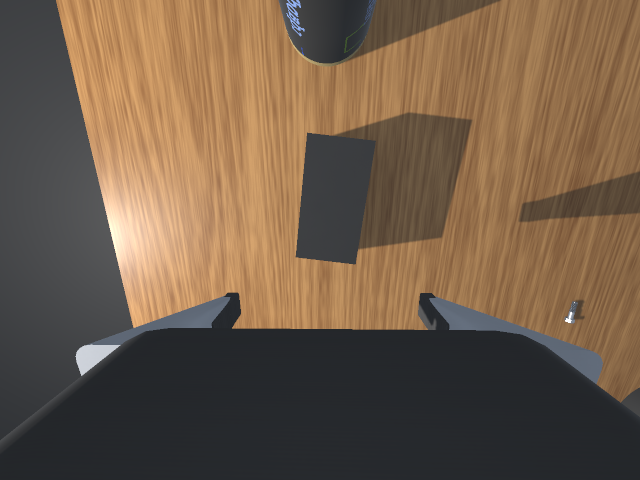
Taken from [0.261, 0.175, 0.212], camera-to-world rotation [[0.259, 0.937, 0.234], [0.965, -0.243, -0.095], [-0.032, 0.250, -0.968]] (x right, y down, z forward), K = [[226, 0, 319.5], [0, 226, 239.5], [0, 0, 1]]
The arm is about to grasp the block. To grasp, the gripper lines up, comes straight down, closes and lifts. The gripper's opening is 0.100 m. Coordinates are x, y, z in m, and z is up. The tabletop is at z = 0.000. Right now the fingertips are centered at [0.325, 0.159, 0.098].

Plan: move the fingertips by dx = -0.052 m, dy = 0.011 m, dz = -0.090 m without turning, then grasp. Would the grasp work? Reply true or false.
true
